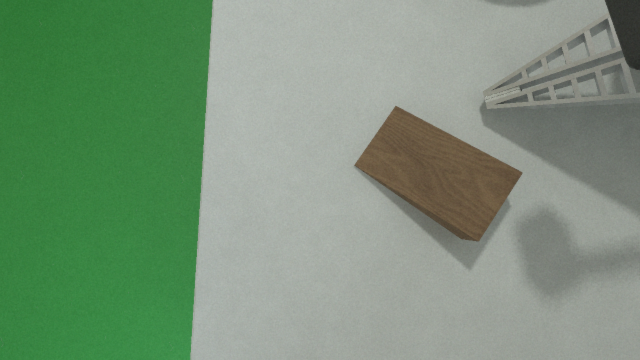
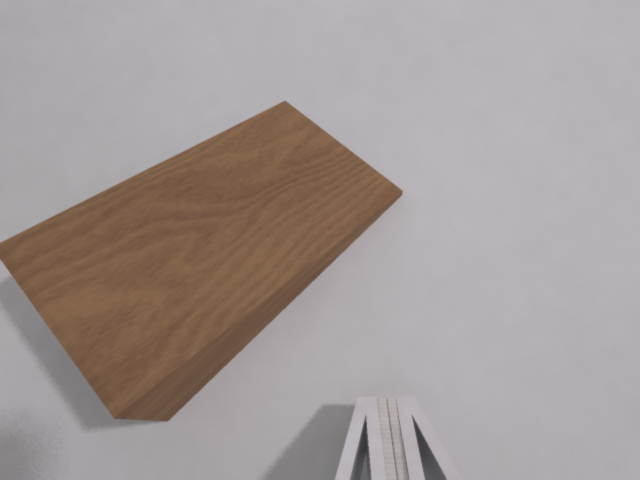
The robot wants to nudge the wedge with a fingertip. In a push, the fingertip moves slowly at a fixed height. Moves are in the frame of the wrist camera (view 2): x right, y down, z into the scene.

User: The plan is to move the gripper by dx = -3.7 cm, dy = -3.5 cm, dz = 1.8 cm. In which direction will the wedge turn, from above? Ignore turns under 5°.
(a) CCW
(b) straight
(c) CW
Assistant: a

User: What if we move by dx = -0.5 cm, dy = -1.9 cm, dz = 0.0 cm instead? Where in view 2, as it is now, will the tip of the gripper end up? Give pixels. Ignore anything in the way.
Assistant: (365, 341)

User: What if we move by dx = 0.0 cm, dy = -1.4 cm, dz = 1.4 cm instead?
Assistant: (378, 346)
